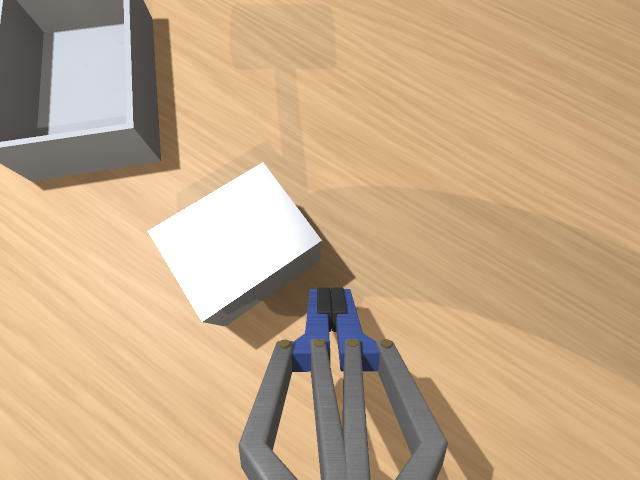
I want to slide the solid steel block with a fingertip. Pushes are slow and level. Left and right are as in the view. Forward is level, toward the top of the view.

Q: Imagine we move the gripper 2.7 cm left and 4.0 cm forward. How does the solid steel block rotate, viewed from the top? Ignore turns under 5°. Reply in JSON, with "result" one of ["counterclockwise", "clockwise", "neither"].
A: {"result": "counterclockwise"}

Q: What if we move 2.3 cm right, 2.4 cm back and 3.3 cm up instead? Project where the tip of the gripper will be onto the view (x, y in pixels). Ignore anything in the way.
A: [383, 338]

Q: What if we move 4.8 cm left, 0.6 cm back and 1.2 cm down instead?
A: [250, 309]

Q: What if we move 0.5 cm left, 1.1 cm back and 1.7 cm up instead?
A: [322, 313]

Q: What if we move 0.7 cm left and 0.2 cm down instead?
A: [317, 297]

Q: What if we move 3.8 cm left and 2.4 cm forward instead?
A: [265, 256]

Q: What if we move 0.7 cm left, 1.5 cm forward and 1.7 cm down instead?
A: [317, 277]
